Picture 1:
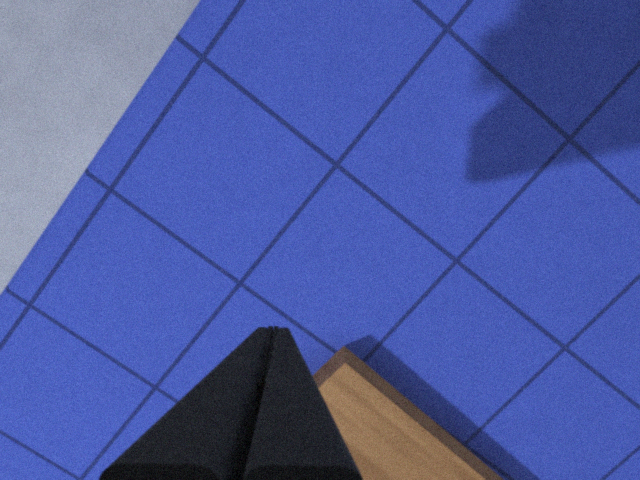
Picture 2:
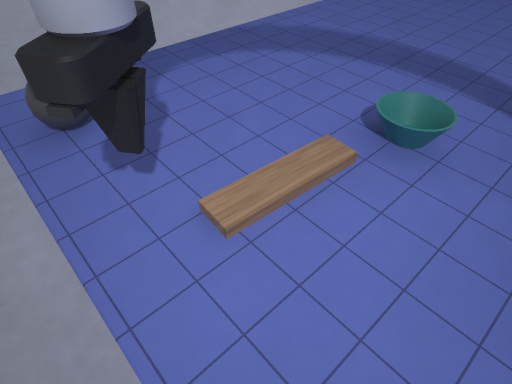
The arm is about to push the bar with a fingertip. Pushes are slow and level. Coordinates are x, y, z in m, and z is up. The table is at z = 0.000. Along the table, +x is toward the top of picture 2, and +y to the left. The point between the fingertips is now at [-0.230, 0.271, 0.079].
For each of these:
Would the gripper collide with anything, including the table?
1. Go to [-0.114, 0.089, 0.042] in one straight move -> No.
